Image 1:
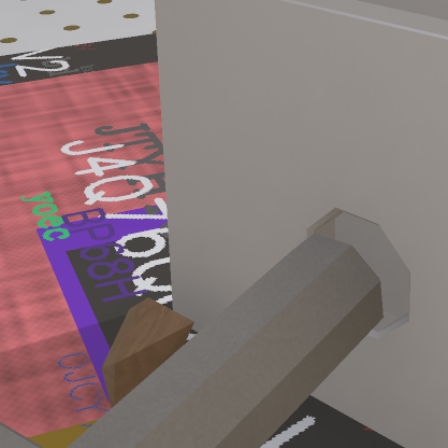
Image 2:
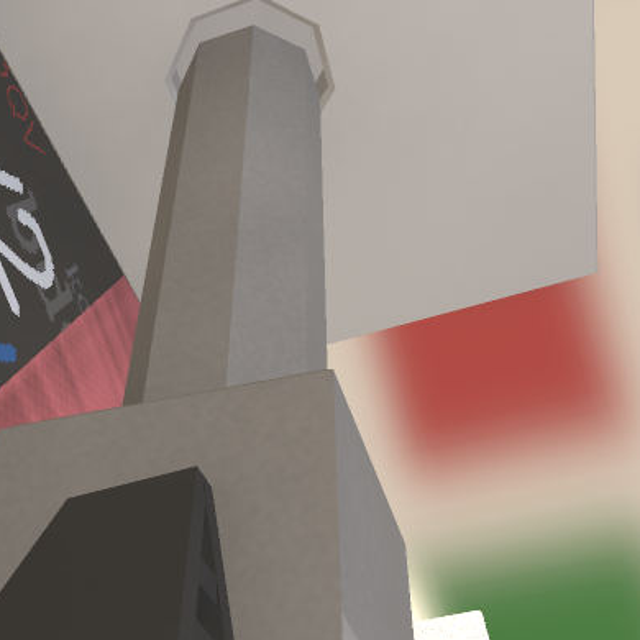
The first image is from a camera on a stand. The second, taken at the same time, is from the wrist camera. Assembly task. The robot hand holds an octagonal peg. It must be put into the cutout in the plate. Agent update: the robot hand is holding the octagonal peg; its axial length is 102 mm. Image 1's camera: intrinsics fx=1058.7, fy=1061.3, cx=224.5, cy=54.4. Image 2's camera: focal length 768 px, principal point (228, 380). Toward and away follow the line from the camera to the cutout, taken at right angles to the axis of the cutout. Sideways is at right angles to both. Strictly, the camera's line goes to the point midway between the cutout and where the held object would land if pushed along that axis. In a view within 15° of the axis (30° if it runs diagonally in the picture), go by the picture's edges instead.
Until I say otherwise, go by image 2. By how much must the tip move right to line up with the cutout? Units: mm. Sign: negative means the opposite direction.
0.2
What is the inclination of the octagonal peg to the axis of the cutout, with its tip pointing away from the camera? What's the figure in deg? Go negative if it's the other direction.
-7
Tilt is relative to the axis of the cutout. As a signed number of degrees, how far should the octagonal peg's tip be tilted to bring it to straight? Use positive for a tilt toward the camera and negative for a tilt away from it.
-7°
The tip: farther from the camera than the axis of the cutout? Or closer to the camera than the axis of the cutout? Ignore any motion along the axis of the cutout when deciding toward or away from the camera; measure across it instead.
Closer
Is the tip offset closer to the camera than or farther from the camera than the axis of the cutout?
Closer
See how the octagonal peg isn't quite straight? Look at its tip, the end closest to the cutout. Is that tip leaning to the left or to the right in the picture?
Right
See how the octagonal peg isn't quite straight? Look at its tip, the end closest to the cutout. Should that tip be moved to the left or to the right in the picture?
Left
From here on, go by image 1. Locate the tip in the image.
(340, 279)
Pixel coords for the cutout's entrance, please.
(356, 273)
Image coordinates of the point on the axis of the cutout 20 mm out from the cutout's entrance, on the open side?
(288, 316)
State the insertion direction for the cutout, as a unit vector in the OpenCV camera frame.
[0.70, -0.26, 0.66]
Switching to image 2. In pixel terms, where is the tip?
(249, 90)
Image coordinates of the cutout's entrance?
(250, 84)
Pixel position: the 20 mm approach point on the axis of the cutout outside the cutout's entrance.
(255, 145)
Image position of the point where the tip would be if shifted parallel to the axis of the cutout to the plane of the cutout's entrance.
(248, 79)
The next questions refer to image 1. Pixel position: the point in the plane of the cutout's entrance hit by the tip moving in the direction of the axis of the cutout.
(352, 271)
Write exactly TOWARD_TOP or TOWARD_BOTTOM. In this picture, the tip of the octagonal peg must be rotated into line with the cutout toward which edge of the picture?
TOWARD_BOTTOM
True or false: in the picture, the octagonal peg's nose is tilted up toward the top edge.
True
